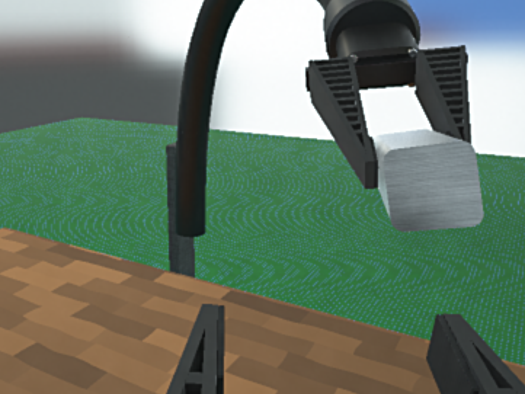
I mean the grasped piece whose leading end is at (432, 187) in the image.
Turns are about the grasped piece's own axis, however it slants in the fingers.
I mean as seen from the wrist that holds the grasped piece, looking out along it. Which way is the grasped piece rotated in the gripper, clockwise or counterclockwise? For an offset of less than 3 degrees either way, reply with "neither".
clockwise
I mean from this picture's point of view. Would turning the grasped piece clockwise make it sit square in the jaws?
yes
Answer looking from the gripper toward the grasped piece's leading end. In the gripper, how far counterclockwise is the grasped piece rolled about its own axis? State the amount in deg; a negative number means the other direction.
-4.3
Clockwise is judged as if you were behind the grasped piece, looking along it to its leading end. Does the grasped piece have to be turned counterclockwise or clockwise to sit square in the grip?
counterclockwise
